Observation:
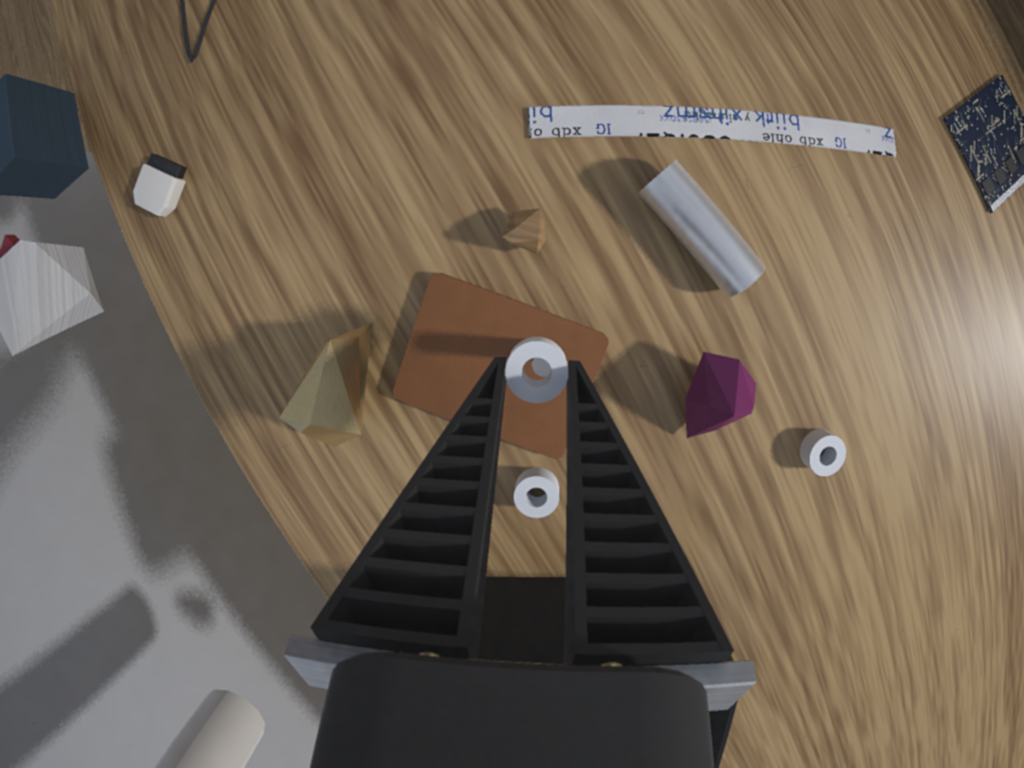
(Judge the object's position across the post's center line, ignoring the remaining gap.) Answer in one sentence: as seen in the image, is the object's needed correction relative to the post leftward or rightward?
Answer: Its needed correction is rightward.
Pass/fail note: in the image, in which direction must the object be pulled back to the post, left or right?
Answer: Right
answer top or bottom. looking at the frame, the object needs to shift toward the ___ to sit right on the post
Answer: bottom
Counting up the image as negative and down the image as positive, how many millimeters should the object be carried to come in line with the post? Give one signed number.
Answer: +2 mm
